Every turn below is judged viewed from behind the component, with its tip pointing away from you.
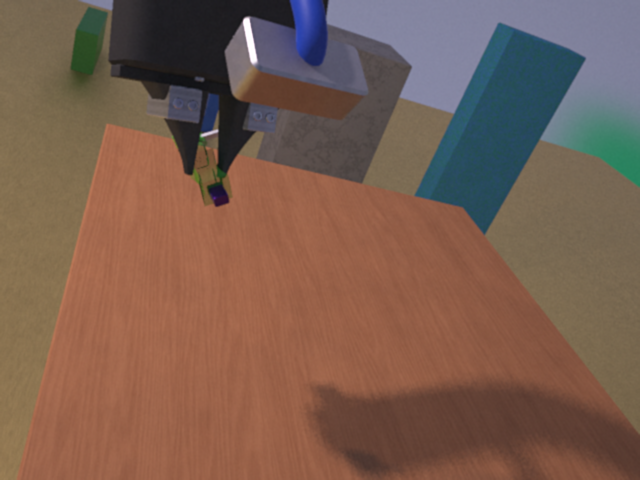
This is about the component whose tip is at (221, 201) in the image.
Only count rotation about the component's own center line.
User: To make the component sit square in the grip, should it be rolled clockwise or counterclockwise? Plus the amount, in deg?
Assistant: Counterclockwise, 26.8 deg
